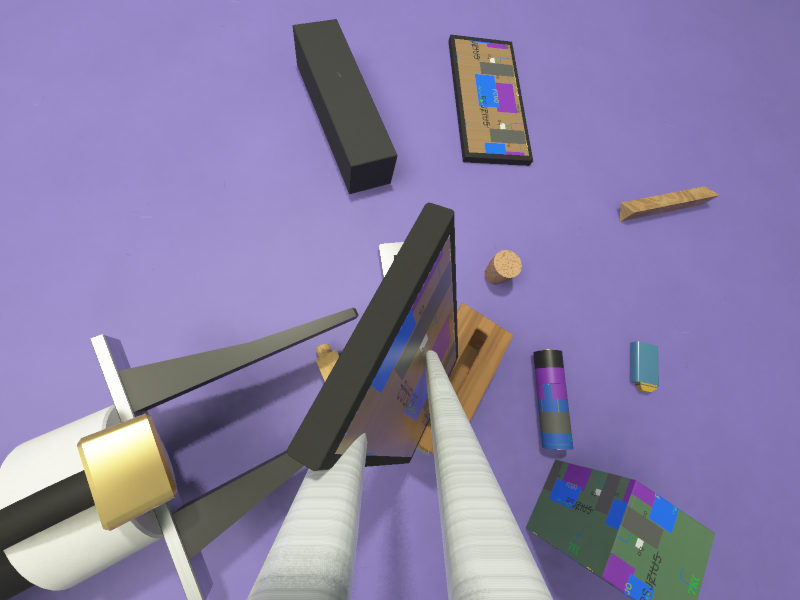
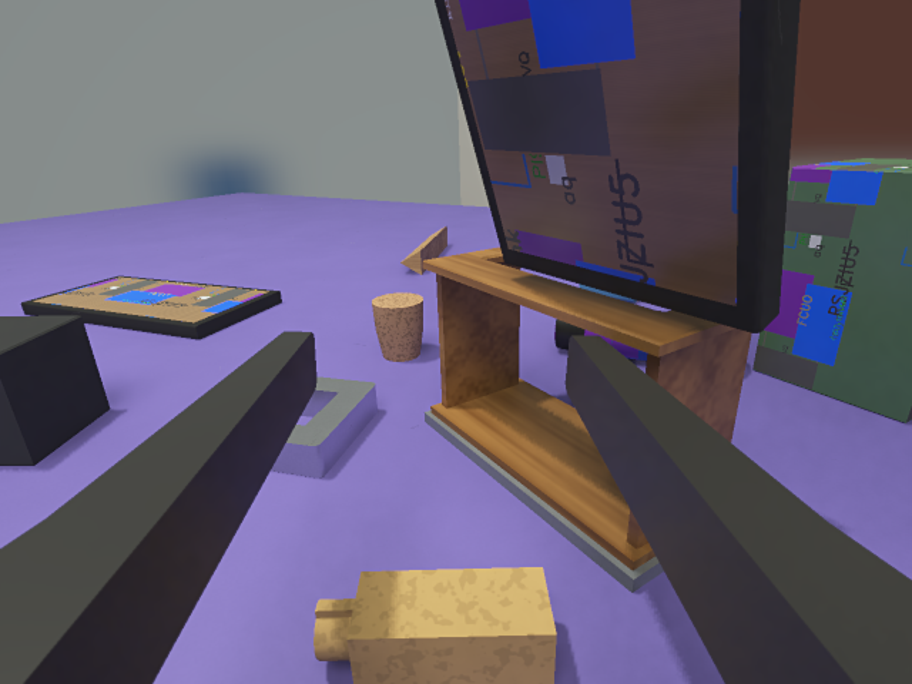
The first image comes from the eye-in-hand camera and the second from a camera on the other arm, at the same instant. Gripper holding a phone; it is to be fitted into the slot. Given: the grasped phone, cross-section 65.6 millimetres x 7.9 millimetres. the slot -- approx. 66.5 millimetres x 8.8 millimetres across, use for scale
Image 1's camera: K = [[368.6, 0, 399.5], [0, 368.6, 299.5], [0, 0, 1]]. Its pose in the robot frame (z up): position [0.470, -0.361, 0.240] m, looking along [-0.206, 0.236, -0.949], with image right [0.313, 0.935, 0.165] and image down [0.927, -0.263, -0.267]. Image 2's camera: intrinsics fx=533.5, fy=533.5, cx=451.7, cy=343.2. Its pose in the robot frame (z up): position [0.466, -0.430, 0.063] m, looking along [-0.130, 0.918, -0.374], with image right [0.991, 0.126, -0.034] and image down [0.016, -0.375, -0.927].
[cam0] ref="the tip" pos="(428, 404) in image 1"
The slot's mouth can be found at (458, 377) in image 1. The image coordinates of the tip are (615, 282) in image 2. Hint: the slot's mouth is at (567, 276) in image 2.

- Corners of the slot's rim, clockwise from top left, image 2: (481, 257), (503, 253), (688, 303), (663, 311)
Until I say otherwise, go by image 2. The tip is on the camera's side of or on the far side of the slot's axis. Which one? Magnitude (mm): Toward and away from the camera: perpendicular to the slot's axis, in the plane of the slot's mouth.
Camera's side, 22.4 mm
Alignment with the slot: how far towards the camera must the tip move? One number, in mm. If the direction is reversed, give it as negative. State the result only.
-22.4
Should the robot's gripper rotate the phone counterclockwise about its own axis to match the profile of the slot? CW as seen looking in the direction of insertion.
No
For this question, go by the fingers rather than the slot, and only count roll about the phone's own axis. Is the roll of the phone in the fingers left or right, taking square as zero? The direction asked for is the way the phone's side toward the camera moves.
Left
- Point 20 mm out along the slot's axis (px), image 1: (469, 374)
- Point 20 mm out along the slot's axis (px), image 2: (571, 199)
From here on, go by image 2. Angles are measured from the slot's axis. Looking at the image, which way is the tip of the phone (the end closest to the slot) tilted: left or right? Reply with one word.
right
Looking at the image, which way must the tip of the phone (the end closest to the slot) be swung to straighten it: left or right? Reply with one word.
left
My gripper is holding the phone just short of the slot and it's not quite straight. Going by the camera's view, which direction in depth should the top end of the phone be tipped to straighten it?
Away from the camera
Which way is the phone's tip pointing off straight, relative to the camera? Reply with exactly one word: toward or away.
away
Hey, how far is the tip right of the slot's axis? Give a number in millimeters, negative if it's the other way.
+11.3
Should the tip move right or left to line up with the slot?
Left
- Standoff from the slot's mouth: 4.9 mm
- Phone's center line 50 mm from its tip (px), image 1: (419, 389)
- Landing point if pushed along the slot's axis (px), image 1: (426, 404)
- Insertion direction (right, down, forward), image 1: [-0.16, 0.27, 0.95]
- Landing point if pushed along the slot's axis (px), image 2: (613, 303)
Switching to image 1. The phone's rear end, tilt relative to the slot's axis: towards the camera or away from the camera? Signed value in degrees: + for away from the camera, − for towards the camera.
-17
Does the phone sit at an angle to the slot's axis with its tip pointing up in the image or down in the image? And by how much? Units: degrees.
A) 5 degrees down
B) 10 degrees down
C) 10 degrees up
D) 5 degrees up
B
